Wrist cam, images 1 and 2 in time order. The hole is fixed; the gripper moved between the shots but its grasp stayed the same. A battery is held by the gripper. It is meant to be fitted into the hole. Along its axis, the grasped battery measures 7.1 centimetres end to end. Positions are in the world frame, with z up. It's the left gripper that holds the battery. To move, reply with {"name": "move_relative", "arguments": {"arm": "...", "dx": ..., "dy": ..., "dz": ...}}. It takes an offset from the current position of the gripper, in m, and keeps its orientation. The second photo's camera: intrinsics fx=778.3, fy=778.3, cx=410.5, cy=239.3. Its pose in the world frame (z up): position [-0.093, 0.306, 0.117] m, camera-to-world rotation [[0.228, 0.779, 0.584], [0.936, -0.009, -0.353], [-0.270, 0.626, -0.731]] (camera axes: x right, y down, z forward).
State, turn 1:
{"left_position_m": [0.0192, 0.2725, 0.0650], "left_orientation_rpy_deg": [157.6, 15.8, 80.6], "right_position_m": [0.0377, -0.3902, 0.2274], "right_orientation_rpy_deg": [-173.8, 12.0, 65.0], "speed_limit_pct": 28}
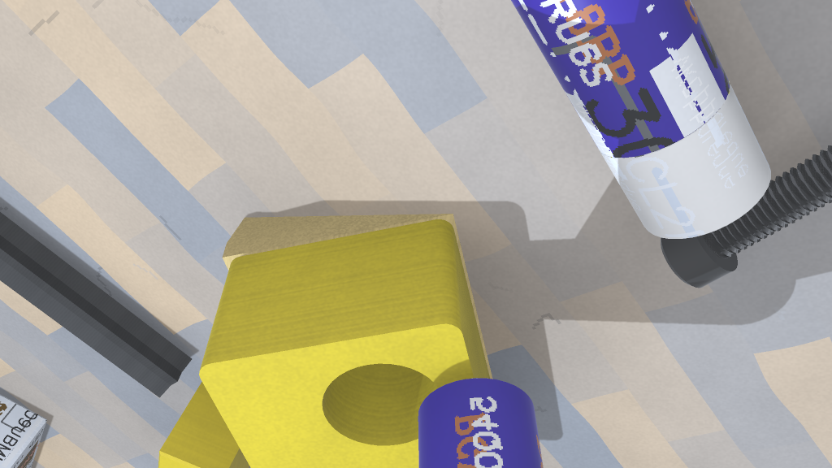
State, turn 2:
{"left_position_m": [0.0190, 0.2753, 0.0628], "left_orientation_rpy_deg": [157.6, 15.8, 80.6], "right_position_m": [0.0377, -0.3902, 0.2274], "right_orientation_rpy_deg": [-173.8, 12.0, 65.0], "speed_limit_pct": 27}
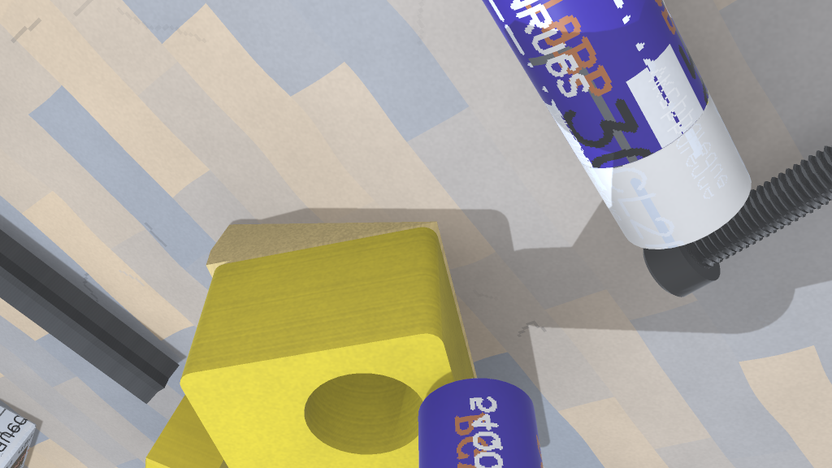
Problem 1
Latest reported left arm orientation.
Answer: [157.6, 15.8, 80.6]
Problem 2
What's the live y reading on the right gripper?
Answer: -0.3902
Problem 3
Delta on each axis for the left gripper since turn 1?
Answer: [-0.0002, 0.0028, -0.0022]
